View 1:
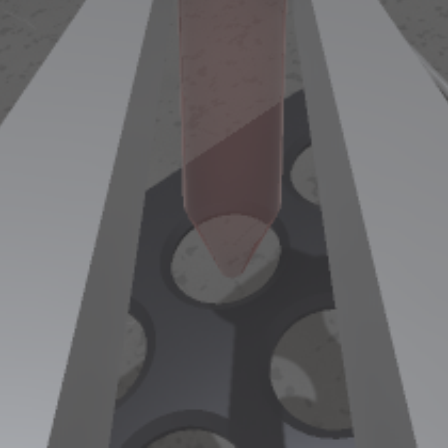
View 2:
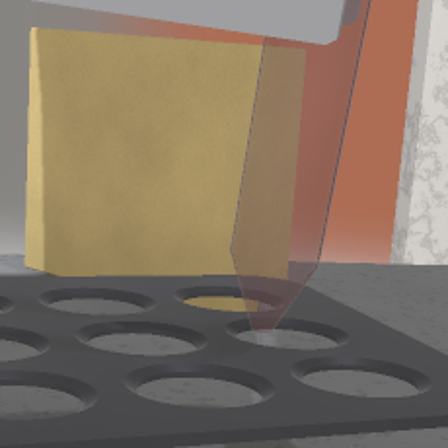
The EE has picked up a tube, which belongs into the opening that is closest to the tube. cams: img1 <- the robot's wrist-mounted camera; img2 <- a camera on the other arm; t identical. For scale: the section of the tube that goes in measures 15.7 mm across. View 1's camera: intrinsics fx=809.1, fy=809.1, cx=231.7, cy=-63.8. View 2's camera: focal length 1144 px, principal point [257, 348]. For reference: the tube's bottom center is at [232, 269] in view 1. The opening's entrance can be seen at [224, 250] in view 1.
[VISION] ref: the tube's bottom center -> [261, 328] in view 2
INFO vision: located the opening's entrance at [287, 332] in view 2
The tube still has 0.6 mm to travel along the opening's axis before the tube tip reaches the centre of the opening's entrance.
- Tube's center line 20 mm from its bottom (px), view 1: [232, 169]
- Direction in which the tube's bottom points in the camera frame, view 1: [0.00, 0.93, 0.36]
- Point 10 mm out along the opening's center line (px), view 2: [292, 278]
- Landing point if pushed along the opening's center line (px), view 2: [261, 331]
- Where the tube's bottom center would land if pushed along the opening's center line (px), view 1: [232, 271]

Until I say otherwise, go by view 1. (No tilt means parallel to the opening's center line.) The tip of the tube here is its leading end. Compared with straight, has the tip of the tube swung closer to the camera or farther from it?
closer

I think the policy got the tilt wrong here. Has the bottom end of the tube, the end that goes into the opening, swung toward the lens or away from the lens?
toward

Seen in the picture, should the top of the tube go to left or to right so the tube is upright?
left

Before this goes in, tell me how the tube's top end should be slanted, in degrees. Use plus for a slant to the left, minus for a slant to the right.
+11.6°

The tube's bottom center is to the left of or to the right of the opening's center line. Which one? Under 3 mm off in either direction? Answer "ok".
ok

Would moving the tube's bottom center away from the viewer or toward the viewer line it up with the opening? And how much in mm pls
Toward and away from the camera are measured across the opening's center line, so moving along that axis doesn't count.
Away, 4.7 mm

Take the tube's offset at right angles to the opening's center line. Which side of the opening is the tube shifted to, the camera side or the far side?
The camera side, 4.7 mm.
